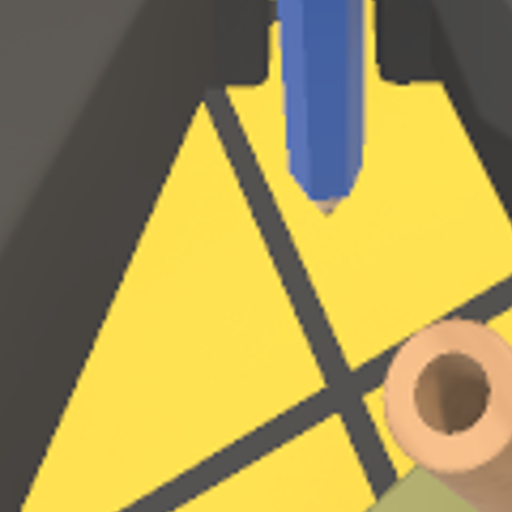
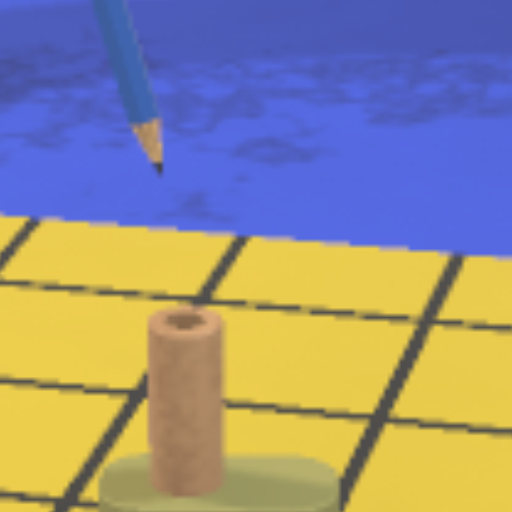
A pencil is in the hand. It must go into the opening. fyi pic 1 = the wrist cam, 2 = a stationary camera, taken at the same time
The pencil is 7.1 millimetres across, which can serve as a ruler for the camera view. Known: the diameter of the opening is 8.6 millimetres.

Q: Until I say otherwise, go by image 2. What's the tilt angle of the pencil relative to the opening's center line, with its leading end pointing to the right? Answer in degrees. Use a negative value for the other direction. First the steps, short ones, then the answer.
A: Leading end at x=161, y=175
30 mm back along its center line: x=118, y=32
If it were straight, that would be at x=159, y=33
The difference has a component of 41.2 px to the left
At about 5.03 px/mm, that's 41.2 / 5.03 = 8.2 mm
Its tail end leans asin(8.2 / 30) = 16° that way, so its leading end points to the right
Answer: 16
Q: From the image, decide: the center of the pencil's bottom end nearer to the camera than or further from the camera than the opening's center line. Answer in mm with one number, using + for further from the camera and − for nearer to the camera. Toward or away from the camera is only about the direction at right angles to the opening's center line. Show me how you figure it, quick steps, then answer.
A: Image 2: leading end at x=161, y=175, opening at x=185, y=320
Image 1: leading end at x=327, y=212, opening at x=451, y=393
Let g be the gap along the axis, d the offset away from image 2's camera, and s the offset to the right in image 2
s ≈ -4.4 mm
In image 2 it looks 29.5 mm out along the axis: 0.92 g + 0.4 d = 29.5
In image 1 it looks 19.5 mm out along the axis: 0.41 g - 0.91 d + 0.11 s = 19.5
Solving: g = 34.8 mm, d = -6.3 mm
Answer: -6.3
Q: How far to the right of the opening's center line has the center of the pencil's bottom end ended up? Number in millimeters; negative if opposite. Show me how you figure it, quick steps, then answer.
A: Leading end at x=161, y=175, opening at x=185, y=320
Gap along the axis ≈ 34.9 mm
Pushed straight in, it lands at x=164, y=333
Its miss has a component of 21.2 px to the left
Scale that way ≈ 4.81 px/mm
Offset = 21.2 / 4.81 = 4.4 mm
Answer: -4.4
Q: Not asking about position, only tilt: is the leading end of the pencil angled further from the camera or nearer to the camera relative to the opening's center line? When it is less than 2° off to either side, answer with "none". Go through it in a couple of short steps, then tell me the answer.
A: If it were straight, the pencil would be seen about 69° from end-on
It's seen about 83° from end-on
Its tail end leans 83 - 69 = 14° further from the camera, so its leading end points nearer to the camera
Answer: Nearer
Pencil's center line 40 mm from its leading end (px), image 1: x=322, y=34
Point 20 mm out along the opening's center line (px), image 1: x=387, y=336
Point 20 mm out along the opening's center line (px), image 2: x=183, y=231
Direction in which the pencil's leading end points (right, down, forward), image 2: [0.30, 0.94, 0.19]
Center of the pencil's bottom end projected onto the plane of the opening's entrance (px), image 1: x=443, y=322
